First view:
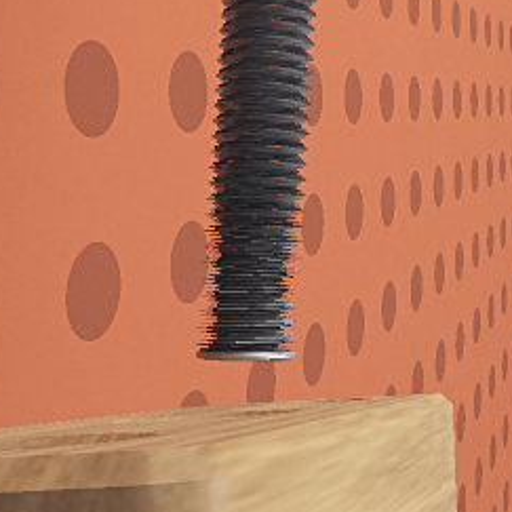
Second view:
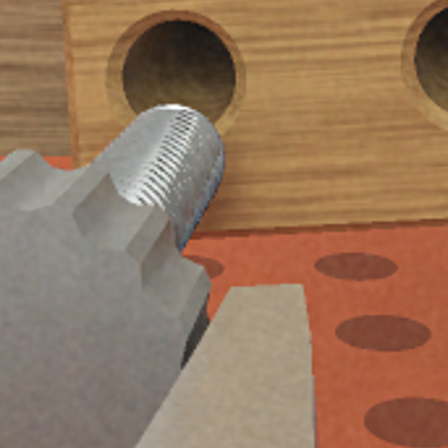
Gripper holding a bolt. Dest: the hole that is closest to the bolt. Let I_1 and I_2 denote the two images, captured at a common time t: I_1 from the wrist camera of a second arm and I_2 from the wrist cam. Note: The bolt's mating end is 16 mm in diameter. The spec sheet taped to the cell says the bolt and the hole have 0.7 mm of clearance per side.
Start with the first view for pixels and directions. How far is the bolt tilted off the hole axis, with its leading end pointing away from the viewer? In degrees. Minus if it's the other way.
4

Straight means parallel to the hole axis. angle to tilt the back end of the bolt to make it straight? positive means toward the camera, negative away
-4°

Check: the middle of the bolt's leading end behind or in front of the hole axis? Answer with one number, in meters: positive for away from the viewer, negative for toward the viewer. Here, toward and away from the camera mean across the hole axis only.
0.0020

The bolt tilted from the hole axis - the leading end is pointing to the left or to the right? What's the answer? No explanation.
left

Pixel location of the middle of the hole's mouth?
(304, 402)

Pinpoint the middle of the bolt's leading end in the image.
(245, 358)

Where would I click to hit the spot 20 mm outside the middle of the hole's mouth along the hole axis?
(303, 274)

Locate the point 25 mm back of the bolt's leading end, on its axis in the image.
(256, 201)

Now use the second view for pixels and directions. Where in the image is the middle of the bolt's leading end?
(172, 158)

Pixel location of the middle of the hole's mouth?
(175, 81)

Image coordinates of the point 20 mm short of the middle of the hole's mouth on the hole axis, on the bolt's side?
(141, 121)

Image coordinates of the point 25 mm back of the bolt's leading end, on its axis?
(135, 208)

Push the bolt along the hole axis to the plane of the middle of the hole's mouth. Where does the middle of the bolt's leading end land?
(183, 142)

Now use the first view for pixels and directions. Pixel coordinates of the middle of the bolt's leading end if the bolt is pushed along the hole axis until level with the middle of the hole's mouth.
(245, 405)

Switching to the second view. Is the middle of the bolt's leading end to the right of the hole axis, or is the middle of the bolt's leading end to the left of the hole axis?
right

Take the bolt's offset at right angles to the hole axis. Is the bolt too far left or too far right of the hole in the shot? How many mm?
Right, 1.2 mm
